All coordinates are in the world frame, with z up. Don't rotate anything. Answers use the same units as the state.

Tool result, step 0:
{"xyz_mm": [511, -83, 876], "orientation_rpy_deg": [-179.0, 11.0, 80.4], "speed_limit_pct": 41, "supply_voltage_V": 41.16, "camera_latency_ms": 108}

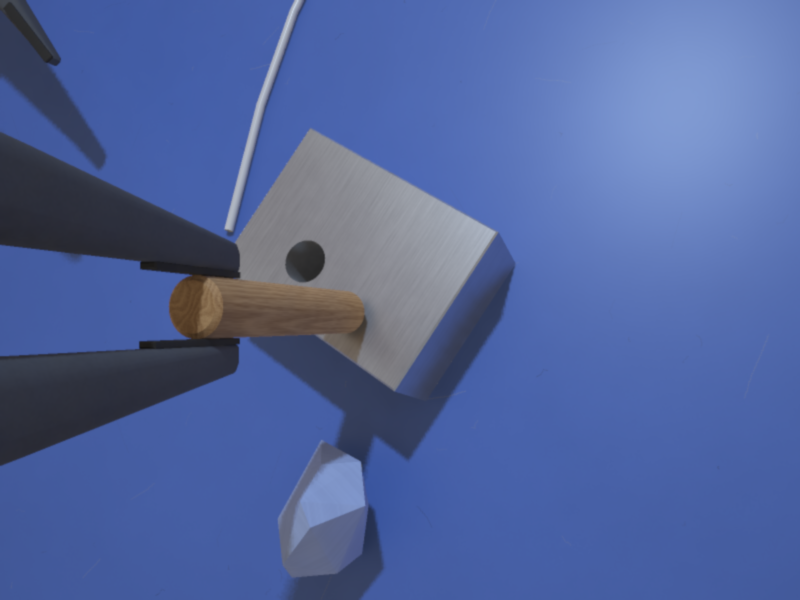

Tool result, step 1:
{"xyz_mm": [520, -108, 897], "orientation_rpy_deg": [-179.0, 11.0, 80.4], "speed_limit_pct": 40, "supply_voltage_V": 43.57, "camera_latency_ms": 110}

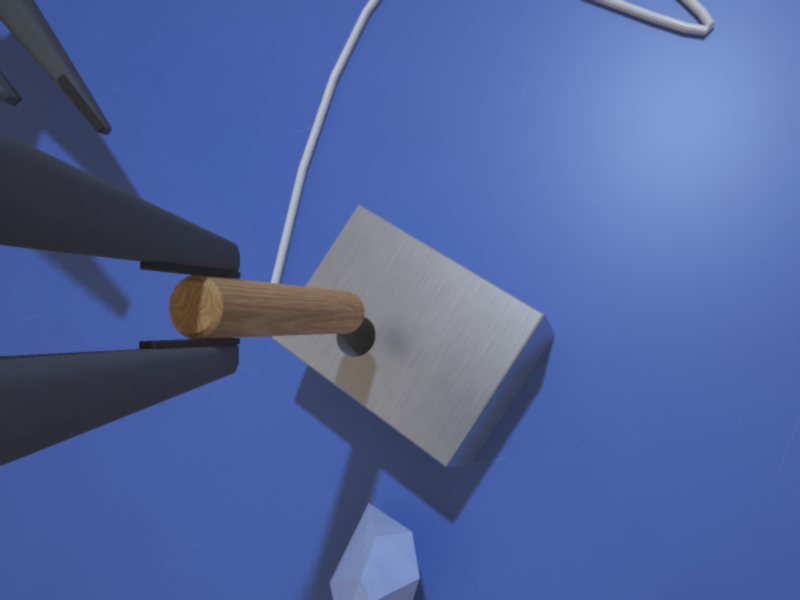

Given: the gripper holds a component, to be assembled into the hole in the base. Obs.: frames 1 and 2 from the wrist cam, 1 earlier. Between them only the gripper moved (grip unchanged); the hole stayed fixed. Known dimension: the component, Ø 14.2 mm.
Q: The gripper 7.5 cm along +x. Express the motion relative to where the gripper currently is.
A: [75, 0, 0]
